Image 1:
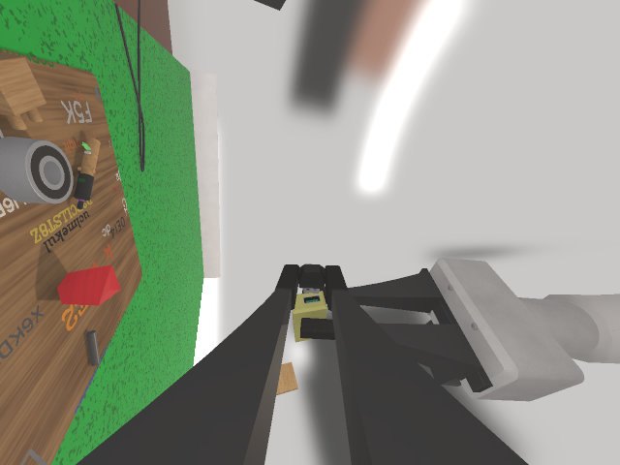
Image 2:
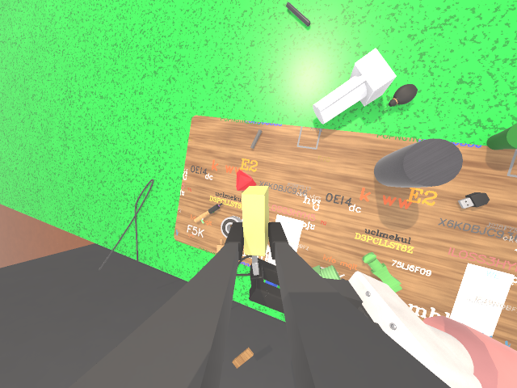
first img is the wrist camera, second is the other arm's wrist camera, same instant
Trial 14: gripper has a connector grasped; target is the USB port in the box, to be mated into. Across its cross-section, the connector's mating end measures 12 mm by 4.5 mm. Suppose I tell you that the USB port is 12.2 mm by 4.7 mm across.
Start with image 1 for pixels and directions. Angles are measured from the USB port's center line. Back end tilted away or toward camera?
toward
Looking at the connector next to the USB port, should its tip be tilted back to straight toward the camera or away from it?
Its tip should be tilted back toward the camera.
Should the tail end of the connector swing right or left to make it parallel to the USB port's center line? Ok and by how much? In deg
0°
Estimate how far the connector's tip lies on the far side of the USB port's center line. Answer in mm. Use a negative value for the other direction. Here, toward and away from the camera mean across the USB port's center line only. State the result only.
2
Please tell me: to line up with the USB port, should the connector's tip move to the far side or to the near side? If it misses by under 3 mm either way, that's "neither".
neither
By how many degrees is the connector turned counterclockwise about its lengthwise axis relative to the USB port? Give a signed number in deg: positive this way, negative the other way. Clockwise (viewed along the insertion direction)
-11
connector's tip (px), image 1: (311, 290)
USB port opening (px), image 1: (311, 299)
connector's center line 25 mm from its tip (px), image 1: (311, 272)
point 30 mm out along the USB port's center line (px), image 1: (312, 274)
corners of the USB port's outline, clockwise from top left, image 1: (303, 297), (318, 295), (320, 300), (304, 303)
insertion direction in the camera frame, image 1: [-0.01, 0.77, 0.64]
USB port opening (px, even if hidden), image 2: (256, 249)
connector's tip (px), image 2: (254, 258)
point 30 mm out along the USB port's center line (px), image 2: (257, 279)
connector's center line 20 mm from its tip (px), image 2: (257, 277)
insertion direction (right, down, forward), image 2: [-0.02, -0.96, -0.27]
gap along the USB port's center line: 9 mm
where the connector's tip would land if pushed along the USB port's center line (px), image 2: (254, 249)
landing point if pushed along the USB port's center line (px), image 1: (311, 297)
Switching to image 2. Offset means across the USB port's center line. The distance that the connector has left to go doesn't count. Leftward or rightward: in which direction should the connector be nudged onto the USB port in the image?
Rightward
